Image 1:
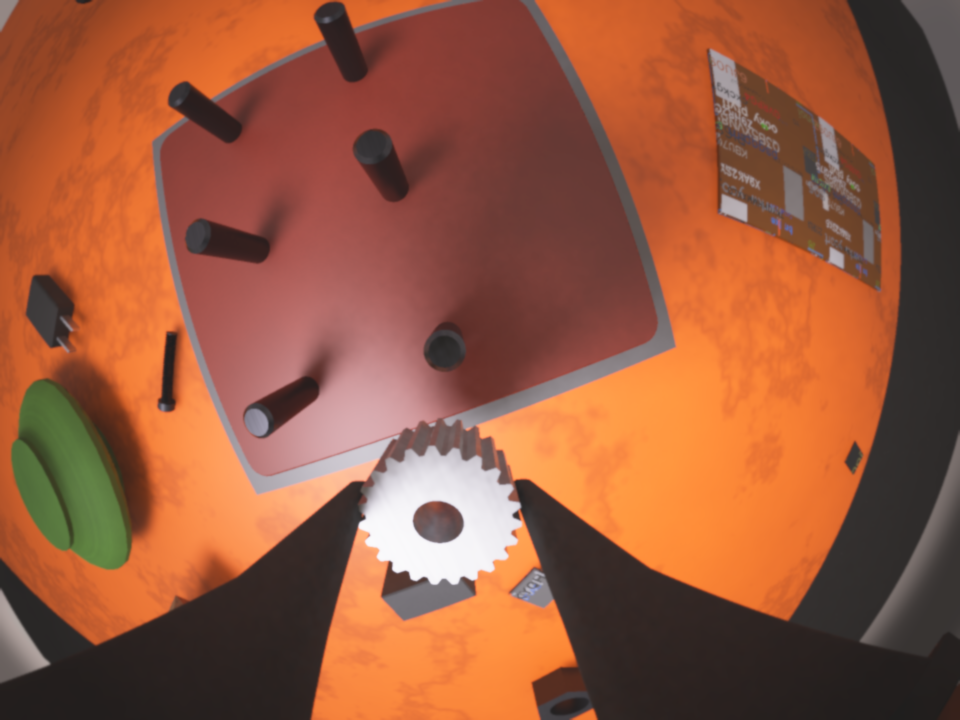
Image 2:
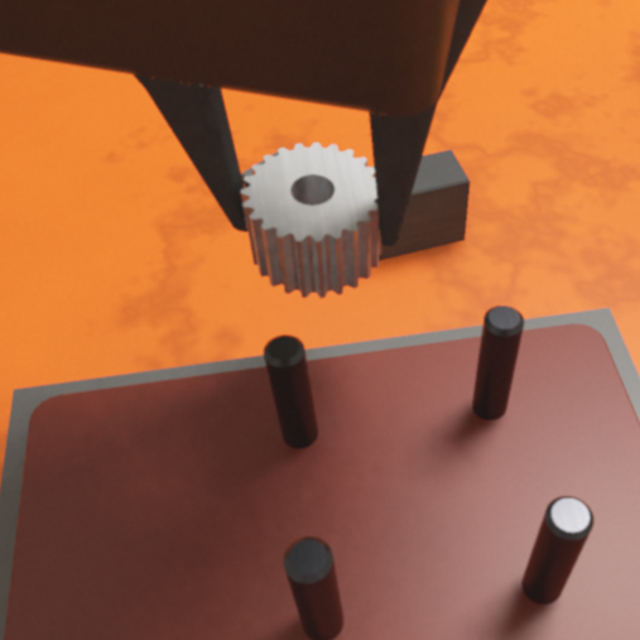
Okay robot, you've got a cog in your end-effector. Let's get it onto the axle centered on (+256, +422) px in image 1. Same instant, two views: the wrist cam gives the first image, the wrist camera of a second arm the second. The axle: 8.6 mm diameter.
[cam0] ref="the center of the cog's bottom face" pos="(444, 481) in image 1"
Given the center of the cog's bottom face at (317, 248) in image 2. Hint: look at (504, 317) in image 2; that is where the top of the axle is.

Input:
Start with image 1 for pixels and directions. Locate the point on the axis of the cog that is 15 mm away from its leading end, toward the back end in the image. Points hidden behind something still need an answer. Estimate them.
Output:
(439, 516)

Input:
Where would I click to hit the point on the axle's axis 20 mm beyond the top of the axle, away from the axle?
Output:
(207, 454)

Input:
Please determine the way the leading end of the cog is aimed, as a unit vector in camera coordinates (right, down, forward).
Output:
[-0.02, -0.12, 0.99]

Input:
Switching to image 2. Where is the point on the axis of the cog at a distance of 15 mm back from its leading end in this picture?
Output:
(313, 197)

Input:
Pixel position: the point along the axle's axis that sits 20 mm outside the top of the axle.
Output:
(516, 247)

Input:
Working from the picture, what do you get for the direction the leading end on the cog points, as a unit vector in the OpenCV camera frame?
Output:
[-0.03, 0.53, 0.85]

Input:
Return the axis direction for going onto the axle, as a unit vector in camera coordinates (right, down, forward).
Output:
[0.01, 0.57, 0.82]

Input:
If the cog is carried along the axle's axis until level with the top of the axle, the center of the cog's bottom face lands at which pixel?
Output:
(317, 251)

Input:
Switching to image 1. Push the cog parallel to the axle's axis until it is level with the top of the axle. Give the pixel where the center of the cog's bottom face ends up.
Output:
(444, 479)

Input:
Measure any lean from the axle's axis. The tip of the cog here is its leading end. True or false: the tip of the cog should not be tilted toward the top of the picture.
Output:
False

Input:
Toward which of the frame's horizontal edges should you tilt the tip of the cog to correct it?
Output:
Toward the top edge

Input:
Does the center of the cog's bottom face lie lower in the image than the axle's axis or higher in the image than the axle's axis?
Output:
Lower

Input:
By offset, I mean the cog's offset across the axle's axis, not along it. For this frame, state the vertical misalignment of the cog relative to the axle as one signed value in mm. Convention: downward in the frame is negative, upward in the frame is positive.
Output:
-12.5 mm

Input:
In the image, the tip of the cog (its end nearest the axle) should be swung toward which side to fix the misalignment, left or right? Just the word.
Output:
left

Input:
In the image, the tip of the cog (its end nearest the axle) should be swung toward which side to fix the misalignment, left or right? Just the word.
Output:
left

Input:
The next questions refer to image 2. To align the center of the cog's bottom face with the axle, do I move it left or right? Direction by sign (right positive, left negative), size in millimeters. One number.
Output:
+40.8
